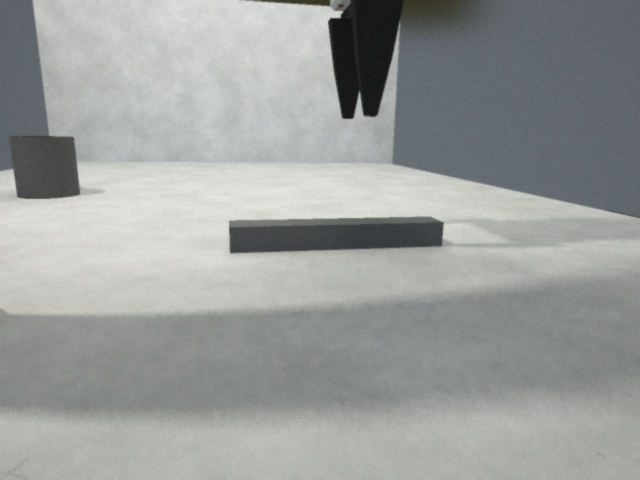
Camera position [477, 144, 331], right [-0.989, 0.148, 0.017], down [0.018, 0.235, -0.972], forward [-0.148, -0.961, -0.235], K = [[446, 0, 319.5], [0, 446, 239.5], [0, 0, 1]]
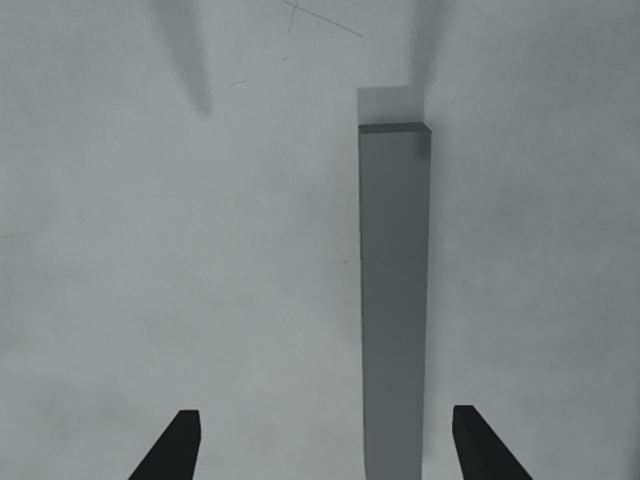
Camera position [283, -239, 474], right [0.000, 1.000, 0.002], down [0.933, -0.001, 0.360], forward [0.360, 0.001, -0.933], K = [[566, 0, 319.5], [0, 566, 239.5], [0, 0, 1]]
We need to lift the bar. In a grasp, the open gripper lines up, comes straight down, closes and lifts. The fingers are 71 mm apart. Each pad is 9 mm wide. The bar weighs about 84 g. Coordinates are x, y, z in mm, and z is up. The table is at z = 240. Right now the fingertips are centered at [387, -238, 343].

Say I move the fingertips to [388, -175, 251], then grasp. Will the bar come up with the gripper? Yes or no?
No

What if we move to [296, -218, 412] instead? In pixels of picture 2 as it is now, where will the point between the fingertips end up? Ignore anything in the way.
[518, 150]

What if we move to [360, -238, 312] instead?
[325, 282]

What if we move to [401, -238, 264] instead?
[323, 322]

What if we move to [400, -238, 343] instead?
[326, 455]

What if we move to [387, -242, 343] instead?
[311, 419]

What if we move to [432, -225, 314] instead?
[360, 469]
